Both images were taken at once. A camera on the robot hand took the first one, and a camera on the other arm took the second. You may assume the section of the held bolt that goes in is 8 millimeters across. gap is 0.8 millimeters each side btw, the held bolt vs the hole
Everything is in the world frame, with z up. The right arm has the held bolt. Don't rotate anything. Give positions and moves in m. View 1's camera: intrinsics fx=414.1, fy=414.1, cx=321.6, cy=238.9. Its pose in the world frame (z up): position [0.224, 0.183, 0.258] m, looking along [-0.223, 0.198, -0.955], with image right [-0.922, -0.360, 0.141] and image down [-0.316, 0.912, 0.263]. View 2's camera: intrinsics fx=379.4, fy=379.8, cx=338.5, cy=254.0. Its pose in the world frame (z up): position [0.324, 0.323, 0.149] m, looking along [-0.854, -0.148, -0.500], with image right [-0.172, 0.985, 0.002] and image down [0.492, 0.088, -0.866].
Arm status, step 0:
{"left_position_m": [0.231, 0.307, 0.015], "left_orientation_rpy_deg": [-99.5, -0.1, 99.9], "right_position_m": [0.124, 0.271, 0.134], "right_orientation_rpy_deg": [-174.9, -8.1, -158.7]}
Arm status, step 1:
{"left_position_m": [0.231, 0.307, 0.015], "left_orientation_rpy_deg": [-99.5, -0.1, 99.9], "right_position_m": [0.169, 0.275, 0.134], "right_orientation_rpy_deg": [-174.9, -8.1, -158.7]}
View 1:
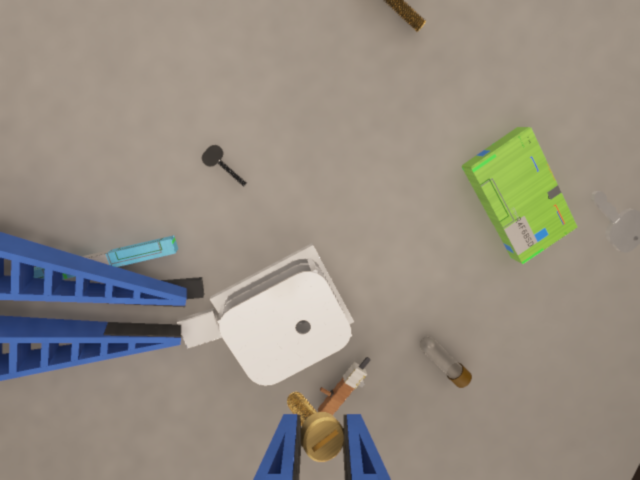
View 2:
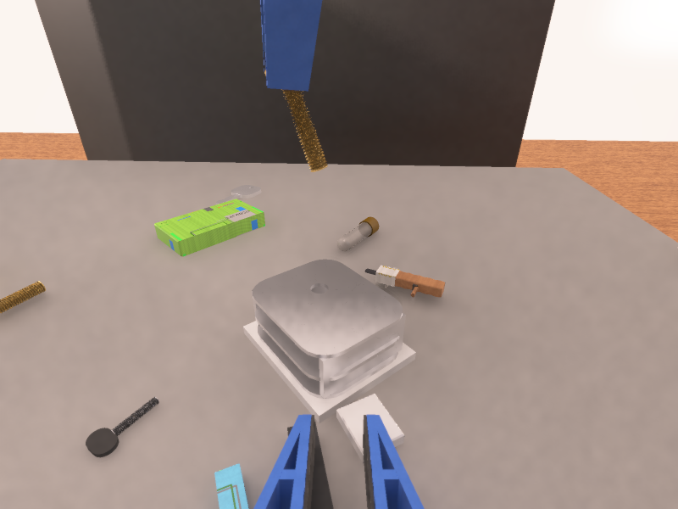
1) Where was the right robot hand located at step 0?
[0.124, 0.271, 0.134]

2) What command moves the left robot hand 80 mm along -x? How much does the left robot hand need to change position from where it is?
[-0.080, 0.000, 0.000]

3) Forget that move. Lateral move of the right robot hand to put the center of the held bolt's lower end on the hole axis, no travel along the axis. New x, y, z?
[0.160, 0.271, 0.134]
